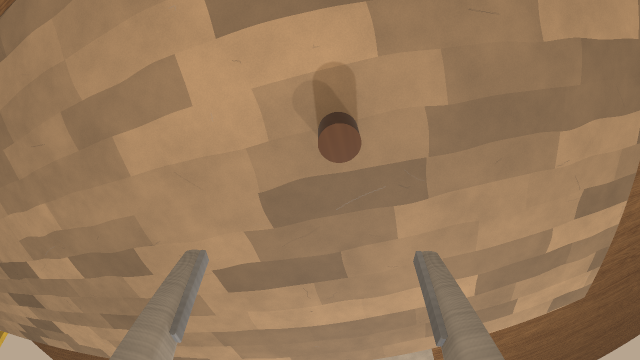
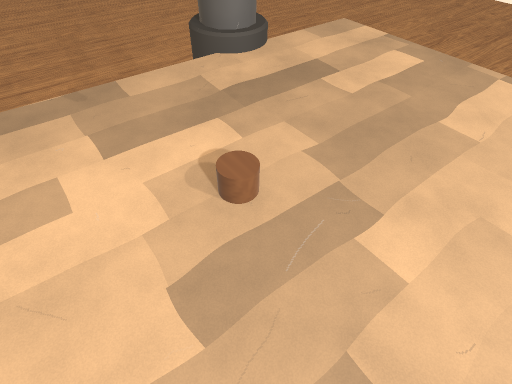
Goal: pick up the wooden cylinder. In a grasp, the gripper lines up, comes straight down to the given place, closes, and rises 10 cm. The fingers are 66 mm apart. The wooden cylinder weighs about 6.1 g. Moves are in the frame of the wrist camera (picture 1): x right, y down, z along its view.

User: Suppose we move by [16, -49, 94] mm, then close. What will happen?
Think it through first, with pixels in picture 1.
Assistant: Open fingertips: [286, 139] and [393, 140]
Their height above the table: 11 mm
Way in: clear.
The fingers overlap it by 9 mm from their tips.
Width at the pads: 24 mm
Once gripped, the pads press on it head-on.
Weight: about 6.1 g
Center of mass: [338, 136], 1 mm horizontally from the middle of where it's gripped
The pads can hold that.
Answer: It's held firmly, and lifts cleanly.

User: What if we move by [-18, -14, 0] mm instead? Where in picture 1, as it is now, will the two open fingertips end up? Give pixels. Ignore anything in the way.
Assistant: [156, 211] and [357, 214]

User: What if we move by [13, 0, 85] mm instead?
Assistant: [280, 221] and [392, 220]
